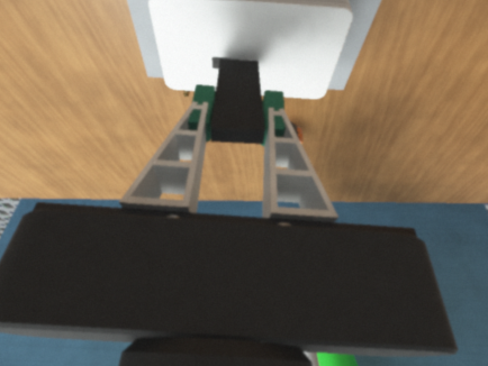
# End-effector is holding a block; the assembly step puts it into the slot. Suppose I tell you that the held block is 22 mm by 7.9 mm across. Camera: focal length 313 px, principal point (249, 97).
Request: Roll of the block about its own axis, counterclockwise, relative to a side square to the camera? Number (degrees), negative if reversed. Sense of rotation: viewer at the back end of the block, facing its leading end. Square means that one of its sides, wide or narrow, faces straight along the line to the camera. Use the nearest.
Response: -3
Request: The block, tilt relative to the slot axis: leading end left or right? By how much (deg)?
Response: left, 2°
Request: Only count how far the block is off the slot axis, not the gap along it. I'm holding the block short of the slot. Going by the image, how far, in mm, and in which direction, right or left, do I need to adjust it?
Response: 4.0 mm, left
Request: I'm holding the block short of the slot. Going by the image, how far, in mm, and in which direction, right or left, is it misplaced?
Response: 4.0 mm, right
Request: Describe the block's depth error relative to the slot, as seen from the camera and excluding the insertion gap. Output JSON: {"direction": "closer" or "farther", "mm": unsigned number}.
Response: {"direction": "closer", "mm": 2.6}
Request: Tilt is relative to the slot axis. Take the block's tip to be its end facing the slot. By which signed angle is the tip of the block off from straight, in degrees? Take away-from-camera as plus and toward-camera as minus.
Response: +16°
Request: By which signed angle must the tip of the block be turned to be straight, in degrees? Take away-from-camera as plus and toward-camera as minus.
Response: -16°
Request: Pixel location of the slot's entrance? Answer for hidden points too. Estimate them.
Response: (232, 64)
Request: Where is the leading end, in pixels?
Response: (238, 65)
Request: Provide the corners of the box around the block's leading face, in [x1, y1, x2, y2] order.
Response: [220, 58, 257, 71]
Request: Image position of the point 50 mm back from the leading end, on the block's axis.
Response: (237, 117)
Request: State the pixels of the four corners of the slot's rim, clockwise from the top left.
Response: (211, 56), (252, 59), (251, 71), (212, 68)
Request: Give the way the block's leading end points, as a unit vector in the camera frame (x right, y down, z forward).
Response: [-0.02, -0.55, 0.83]
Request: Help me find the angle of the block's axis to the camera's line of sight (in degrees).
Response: 27°
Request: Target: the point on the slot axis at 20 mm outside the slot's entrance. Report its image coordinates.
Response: (229, 89)
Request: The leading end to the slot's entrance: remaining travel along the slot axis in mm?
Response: 3.2 mm
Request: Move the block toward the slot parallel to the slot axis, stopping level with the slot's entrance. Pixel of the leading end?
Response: (239, 61)
